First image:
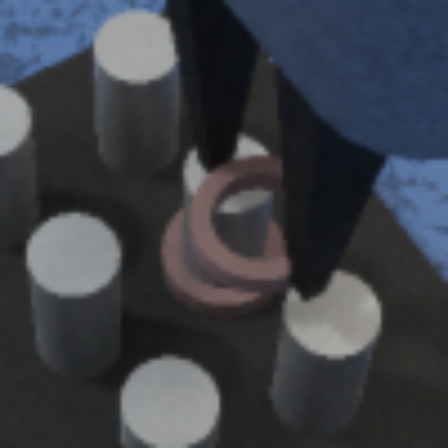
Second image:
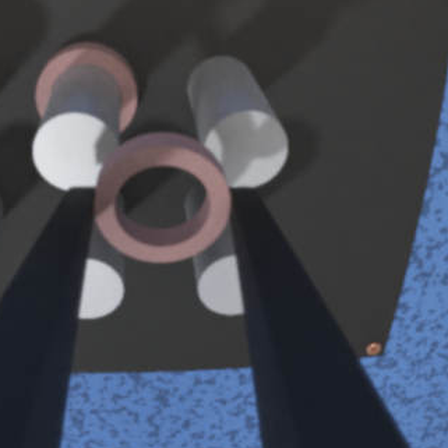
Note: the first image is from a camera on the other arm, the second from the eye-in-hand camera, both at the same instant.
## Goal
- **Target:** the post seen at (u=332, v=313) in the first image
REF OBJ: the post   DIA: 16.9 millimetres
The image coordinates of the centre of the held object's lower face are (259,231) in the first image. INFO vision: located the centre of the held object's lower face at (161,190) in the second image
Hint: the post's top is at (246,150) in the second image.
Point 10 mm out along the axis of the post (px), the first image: (337,288)
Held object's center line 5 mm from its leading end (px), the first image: (260,218)
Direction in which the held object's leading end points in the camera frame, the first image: [0.07, 0.53, 0.84]
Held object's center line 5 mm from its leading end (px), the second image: (162,205)
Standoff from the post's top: 7.3 mm
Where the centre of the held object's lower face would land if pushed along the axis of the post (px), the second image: (159,173)
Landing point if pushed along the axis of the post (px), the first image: (257,250)
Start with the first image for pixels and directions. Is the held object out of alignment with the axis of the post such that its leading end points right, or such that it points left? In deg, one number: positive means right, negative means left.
1
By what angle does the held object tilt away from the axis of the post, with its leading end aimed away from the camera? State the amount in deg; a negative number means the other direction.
1
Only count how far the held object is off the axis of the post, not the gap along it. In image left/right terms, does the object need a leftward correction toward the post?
No
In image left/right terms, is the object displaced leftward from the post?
Yes
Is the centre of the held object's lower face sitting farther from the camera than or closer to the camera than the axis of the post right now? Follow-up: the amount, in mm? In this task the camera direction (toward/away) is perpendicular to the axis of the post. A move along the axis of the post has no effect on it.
9.8 mm farther
